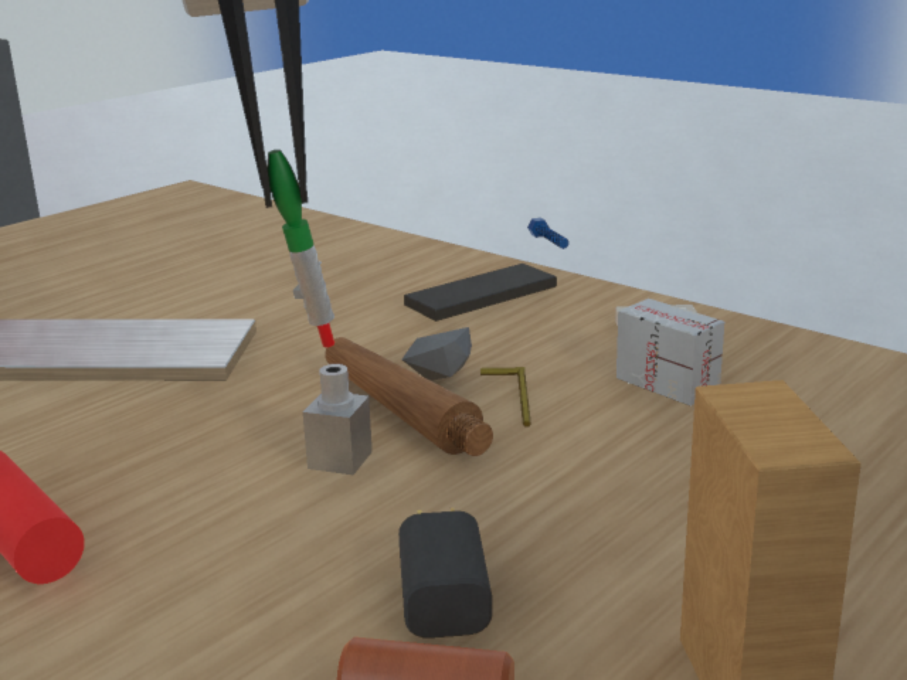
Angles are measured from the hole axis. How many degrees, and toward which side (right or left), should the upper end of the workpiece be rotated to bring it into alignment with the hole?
10.0° to the right
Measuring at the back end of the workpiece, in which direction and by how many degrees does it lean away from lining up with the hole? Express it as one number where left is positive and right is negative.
+10.0°
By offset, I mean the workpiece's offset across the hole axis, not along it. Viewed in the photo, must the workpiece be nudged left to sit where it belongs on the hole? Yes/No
No
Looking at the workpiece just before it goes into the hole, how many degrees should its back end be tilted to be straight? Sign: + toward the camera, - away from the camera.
-4.3°
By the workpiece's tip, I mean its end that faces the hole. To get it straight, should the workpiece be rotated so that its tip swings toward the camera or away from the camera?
Toward the camera
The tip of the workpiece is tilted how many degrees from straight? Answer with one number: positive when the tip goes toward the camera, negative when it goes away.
-4.3°
